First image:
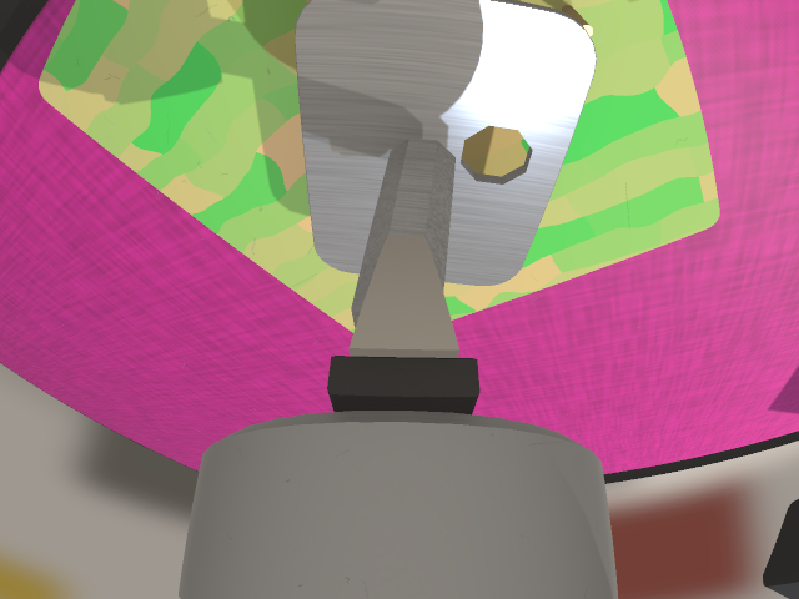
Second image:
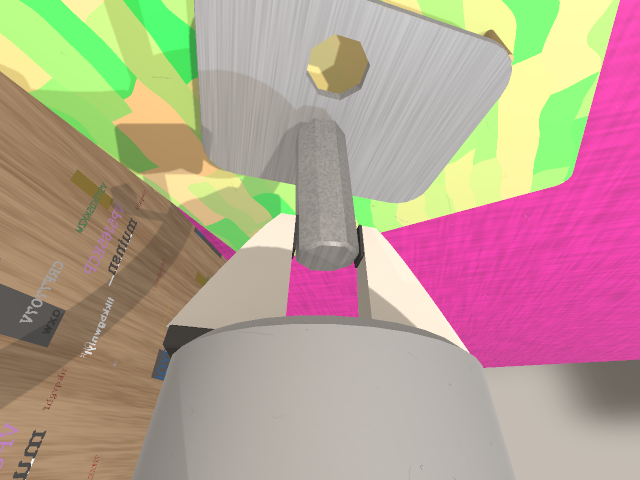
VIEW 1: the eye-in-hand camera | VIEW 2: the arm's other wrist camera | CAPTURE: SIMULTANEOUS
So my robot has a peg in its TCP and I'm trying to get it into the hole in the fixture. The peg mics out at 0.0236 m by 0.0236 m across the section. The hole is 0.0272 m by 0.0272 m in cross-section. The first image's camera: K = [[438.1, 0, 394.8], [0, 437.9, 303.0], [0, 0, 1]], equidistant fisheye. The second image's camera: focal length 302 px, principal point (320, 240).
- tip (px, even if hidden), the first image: (422, 162)
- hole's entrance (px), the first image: (496, 156)
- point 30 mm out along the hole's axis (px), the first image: (503, 205)
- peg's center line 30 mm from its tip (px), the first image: (413, 220)
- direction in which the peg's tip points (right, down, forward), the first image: [0.15, -0.83, 0.54]
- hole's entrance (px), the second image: (337, 70)
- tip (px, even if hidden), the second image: (319, 137)
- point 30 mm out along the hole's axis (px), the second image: (340, 107)
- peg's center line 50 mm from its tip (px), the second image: (324, 217)
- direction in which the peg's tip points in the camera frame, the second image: [-0.04, -0.86, 0.51]
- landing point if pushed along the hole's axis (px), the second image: (319, 123)
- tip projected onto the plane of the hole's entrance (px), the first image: (423, 145)
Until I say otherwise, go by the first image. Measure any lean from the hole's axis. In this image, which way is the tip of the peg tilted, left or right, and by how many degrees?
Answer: Right, 4.1 degrees
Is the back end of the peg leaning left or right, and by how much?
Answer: Left, 4.1°
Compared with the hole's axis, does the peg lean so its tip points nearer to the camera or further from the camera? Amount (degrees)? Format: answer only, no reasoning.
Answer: nearer, 2.4 degrees
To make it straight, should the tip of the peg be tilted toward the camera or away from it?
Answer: The tip should be tilted 2.4° away from the camera.
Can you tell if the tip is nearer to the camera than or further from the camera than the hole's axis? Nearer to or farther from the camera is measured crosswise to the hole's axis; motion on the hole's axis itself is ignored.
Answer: nearer
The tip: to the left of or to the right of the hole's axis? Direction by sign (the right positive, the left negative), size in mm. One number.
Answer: -28.1
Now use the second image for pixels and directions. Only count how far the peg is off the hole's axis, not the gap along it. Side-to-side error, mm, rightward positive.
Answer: -9.7 mm
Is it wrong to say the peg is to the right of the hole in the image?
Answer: Yes
